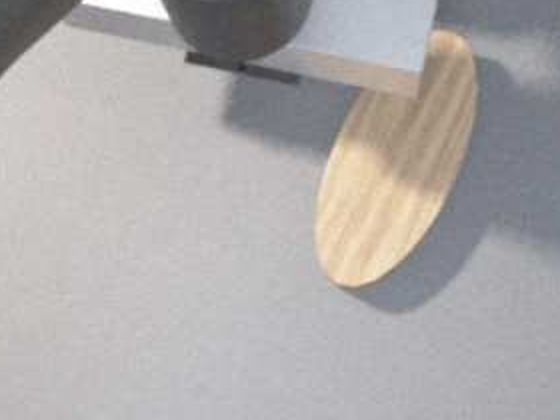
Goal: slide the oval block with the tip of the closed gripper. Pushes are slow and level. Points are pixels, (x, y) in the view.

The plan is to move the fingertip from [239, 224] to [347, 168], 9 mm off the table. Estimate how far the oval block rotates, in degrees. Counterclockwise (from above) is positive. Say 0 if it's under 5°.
0
